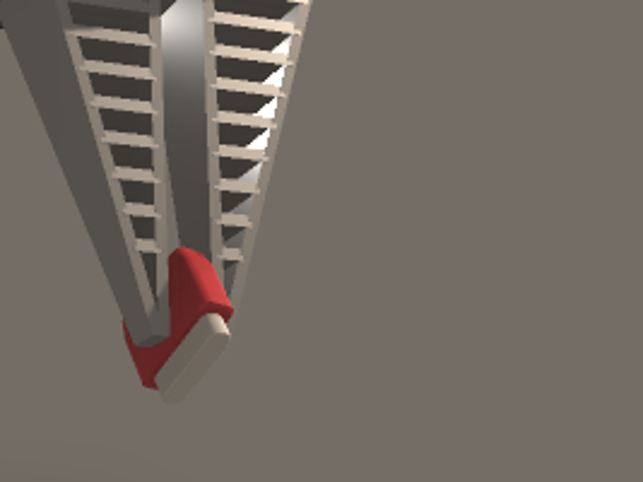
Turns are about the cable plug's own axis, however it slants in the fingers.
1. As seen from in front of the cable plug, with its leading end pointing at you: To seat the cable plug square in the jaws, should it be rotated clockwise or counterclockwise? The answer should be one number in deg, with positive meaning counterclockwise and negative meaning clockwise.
+11

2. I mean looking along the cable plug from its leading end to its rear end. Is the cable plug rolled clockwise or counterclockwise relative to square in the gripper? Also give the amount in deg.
clockwise, 11°
